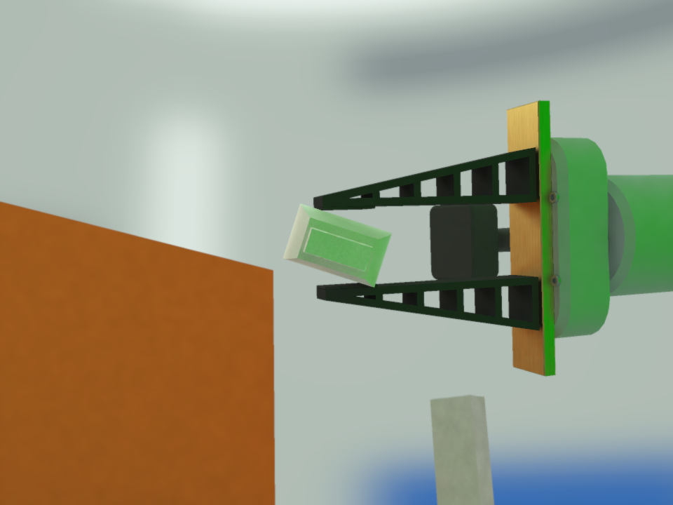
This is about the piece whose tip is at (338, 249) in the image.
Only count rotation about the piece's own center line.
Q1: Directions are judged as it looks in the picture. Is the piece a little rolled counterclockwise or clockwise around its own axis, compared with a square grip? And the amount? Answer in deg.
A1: Clockwise, 20°

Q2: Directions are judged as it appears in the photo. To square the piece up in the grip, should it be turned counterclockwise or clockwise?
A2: Counterclockwise
